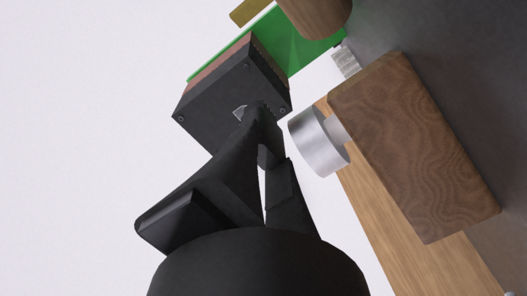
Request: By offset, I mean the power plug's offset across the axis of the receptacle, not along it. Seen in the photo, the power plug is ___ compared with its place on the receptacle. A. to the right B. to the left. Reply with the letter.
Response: A
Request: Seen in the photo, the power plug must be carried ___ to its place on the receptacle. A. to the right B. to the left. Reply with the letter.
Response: B
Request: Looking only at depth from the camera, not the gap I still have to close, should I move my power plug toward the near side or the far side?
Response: Toward the far side.
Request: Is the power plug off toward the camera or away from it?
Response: toward
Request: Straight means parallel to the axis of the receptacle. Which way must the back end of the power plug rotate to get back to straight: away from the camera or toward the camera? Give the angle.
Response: Toward the camera, 3°
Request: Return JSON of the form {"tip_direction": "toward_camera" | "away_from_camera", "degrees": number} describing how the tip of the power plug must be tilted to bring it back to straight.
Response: {"tip_direction": "away_from_camera", "degrees": 3}
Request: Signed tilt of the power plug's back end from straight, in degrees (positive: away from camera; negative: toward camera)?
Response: +3°
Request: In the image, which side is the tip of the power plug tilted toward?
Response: Left
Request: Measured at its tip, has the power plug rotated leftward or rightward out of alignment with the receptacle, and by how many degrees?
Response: Leftward, 2°
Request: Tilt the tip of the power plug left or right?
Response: Right
